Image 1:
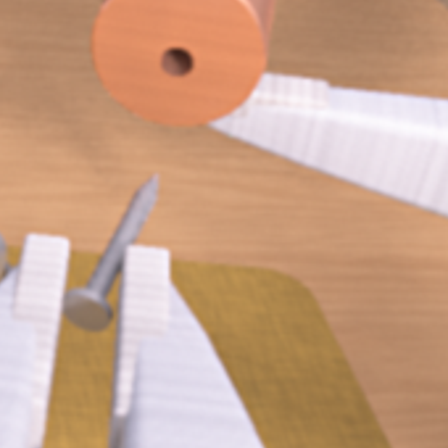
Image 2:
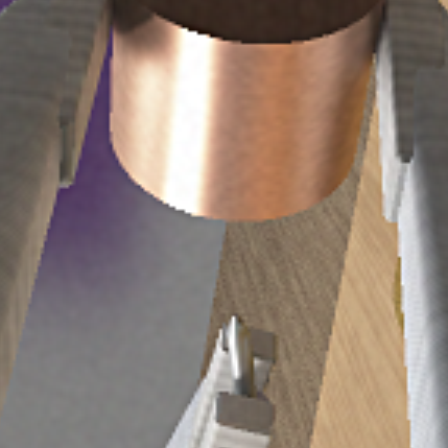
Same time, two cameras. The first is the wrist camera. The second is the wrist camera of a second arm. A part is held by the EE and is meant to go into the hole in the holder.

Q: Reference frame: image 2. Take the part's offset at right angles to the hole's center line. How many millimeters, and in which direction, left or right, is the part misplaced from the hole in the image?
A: 1.1 mm, right
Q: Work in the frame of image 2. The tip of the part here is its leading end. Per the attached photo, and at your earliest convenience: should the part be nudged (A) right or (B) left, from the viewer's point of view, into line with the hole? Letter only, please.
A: B
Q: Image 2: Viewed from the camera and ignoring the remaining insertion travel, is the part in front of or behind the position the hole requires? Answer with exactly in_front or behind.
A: in_front
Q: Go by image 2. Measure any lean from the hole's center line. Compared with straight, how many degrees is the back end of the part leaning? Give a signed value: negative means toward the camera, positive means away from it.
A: +10°
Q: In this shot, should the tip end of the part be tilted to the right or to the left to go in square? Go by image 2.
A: It should be tilted to the right.
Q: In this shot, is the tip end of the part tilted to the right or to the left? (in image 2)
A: It's tilted to the left.
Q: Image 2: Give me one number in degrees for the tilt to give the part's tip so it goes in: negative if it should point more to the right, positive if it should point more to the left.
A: -7°
